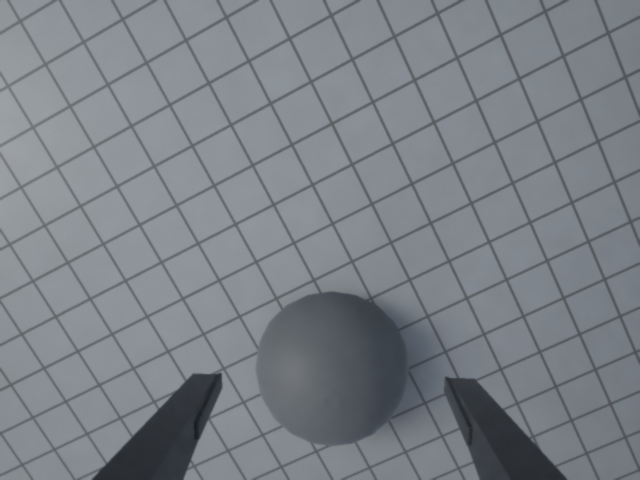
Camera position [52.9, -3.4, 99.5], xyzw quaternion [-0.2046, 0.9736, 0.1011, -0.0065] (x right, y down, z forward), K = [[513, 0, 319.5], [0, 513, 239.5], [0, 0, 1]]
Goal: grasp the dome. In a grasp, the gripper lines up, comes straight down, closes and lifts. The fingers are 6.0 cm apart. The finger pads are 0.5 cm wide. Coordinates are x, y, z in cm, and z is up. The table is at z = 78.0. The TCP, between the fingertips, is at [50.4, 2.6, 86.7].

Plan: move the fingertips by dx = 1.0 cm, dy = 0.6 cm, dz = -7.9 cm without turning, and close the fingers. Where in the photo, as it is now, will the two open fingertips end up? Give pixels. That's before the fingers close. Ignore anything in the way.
[236, 296] and [378, 298]

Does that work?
No

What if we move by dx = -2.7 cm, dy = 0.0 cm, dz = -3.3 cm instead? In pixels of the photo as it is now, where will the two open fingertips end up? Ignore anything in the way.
[318, 365] and [497, 368]

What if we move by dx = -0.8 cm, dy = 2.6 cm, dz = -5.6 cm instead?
[247, 376] and [402, 379]
